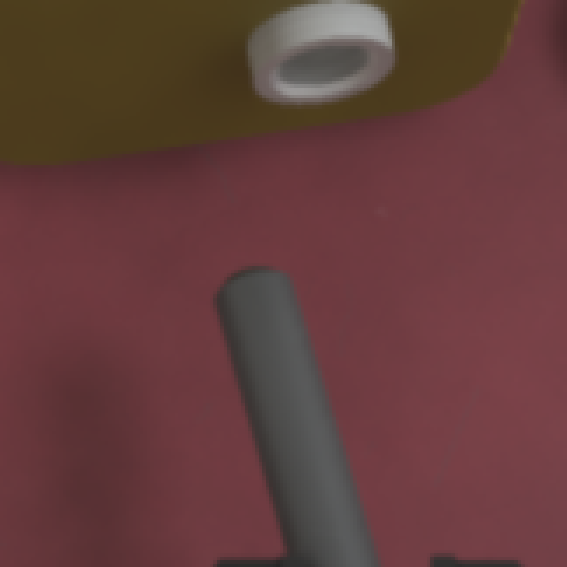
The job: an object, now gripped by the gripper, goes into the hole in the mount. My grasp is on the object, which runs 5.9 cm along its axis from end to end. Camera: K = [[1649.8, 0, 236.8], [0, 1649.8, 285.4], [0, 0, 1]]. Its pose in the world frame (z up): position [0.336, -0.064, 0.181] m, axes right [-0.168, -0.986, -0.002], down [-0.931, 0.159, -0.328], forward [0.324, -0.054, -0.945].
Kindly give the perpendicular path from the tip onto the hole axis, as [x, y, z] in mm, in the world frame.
[-0.1, -11.3, 2.5]
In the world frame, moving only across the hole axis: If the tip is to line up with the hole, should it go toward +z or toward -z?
+z
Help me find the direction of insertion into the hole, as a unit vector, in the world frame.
[1.00, -0.01, 0.00]
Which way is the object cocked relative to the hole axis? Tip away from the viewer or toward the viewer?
away
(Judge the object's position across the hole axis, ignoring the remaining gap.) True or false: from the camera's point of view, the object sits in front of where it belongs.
False
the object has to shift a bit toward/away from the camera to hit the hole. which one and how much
toward, 1.3 mm
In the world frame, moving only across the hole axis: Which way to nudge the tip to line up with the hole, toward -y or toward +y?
-y
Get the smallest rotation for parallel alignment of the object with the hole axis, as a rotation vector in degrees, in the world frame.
[0, -7, -6]
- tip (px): [249, 278]
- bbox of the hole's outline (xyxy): [278, 48, 370, 93]
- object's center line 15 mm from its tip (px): [289, 411]
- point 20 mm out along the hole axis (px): [359, 248]
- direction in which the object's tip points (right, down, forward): [-0.26, -0.87, 0.42]
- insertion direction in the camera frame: [-0.16, -0.93, 0.32]
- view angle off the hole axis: 64°
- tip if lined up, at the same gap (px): [360, 253]
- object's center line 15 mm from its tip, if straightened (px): [274, 420]
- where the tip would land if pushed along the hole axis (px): [217, 97]
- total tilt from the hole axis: 9°
